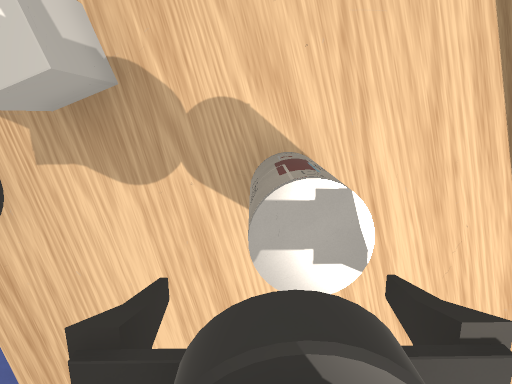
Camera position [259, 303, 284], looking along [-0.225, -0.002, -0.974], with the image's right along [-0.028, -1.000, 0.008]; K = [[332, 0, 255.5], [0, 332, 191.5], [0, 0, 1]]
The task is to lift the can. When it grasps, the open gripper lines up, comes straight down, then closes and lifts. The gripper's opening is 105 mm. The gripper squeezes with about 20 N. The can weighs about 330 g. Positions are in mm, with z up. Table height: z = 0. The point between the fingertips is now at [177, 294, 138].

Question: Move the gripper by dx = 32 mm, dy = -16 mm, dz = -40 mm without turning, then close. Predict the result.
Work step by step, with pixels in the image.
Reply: Open fingertips: [209, 201] and [390, 199]
Their height above the table: 98 mm
Way in: clear.
The fingers overlap it by 24 mm from their tips.
Width at the pads: 63 mm
Once gripped, the pads press on it about 10° from head-on.
Weight: about 330 g
Center of mass: [296, 208], 16 mm horizontally from the middle of where it's gripped
The pads can hold that.
Answer: It's held firmly, and lifts cleanly.
